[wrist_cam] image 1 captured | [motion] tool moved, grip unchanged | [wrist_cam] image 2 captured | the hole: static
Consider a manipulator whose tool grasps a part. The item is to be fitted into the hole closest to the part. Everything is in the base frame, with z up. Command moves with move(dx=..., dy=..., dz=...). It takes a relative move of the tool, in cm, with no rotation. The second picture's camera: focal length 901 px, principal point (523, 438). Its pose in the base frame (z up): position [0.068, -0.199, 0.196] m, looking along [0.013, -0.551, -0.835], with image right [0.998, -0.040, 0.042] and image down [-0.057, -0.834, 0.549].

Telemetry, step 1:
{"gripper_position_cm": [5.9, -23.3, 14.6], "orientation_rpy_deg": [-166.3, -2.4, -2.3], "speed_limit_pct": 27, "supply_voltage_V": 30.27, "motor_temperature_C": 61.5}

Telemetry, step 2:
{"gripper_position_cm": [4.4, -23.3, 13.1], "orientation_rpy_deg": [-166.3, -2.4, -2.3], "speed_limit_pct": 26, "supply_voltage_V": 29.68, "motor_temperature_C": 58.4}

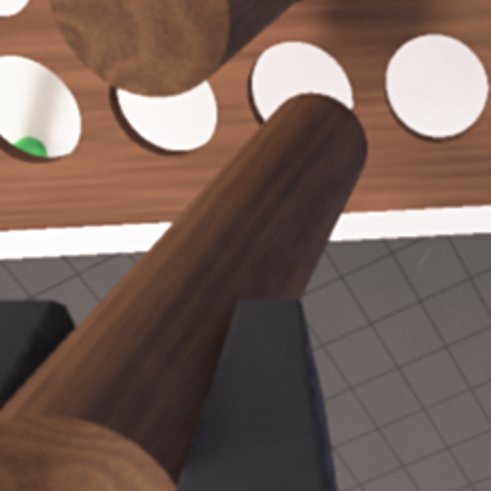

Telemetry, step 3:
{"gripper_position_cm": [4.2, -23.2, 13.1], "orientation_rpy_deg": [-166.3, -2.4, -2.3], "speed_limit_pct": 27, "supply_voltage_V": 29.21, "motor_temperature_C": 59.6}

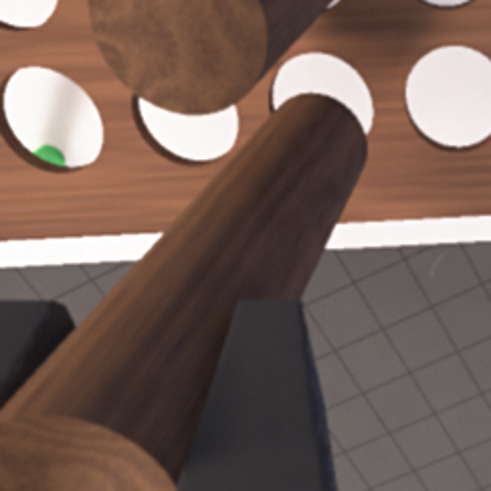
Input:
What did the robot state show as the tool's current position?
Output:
[4.2, -23.2, 13.1]
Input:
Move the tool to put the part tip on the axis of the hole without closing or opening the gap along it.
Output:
move(dx=0.0, dy=0.3, dz=0.0)
